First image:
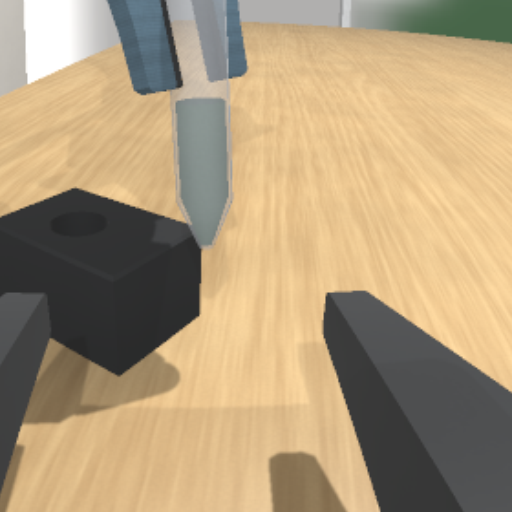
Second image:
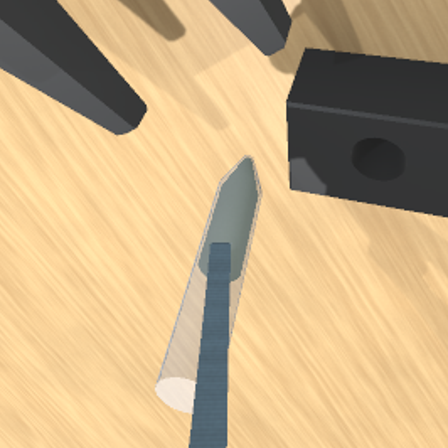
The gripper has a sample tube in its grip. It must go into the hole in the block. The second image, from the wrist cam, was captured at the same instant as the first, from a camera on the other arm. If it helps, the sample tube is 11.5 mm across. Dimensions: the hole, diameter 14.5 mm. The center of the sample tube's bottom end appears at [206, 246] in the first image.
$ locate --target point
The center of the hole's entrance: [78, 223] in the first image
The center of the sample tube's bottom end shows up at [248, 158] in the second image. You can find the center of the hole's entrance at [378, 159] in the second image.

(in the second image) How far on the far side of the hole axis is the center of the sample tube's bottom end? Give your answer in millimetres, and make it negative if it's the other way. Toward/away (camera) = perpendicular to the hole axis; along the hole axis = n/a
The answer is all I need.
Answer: 10.6
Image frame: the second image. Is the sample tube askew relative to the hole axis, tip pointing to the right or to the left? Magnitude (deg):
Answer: 6° left
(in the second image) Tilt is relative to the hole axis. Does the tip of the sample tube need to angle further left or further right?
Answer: Further right
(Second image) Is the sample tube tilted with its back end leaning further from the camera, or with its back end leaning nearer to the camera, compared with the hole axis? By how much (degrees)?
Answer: 0°
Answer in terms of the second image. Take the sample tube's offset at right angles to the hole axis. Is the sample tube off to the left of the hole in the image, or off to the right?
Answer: It's off to the left.
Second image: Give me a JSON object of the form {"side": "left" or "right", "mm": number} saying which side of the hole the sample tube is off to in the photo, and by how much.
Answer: {"side": "left", "mm": 33.2}
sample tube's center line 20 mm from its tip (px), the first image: [202, 154]
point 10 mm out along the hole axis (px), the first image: [76, 185]
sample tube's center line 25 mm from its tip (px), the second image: [225, 244]
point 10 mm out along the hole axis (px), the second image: [375, 190]
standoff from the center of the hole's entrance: 3.1 mm
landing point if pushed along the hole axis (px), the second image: [251, 150]
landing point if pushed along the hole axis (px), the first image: [206, 259]
